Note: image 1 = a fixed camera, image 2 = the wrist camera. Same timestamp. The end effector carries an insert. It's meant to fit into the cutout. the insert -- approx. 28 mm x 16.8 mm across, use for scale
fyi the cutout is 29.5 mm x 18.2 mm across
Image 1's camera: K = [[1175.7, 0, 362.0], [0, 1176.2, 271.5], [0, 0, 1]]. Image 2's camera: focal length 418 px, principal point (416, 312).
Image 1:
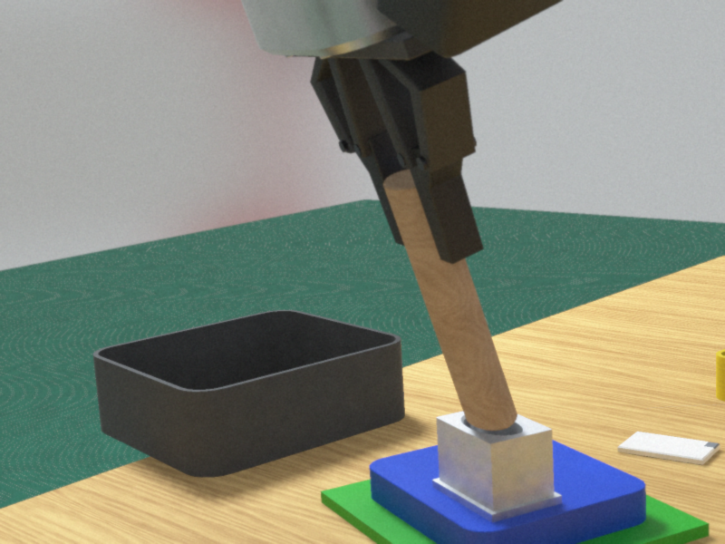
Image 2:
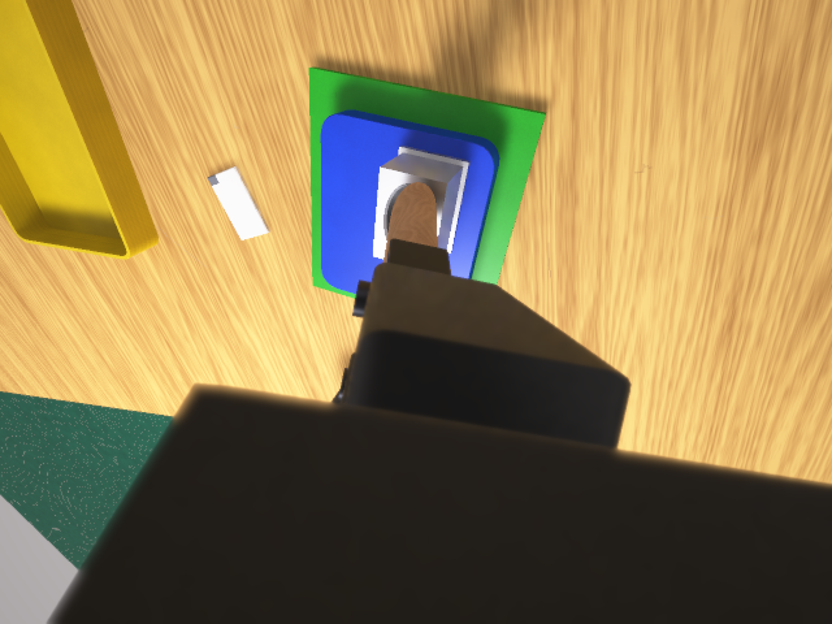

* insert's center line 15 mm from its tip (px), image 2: (412, 234)
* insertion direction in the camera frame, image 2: [0.32, -0.52, 0.79]
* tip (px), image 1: (491, 416)
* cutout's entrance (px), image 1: (492, 423)
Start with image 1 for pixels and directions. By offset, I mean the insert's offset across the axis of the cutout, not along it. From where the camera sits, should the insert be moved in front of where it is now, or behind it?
behind
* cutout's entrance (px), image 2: (407, 222)
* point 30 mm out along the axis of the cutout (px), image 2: (377, 253)
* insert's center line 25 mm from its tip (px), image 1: (471, 357)
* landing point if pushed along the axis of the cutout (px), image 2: (416, 213)
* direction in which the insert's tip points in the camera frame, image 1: [0.33, 0.89, 0.31]
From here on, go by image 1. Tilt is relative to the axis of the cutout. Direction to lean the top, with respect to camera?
Away from the camera.
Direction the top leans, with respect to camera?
Toward the camera.
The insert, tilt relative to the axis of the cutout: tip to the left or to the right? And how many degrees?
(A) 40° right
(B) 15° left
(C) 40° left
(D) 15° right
D
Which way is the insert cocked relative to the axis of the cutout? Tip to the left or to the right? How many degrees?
right, 15°
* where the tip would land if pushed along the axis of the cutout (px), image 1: (491, 428)
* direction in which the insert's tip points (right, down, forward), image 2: [0.02, -0.59, 0.81]
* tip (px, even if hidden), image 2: (413, 217)
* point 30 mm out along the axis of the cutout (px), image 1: (489, 345)
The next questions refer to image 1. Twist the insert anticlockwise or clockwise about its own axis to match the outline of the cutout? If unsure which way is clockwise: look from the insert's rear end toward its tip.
anticlockwise
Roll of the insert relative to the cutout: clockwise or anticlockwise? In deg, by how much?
clockwise, 5°
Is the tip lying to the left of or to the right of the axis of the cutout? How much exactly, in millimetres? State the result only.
left, 0.4 mm
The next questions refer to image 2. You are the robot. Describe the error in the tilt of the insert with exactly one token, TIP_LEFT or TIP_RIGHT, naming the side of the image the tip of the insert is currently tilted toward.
TIP_LEFT
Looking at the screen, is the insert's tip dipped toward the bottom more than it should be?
No
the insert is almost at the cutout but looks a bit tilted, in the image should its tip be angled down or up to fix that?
its tip should be angled down.
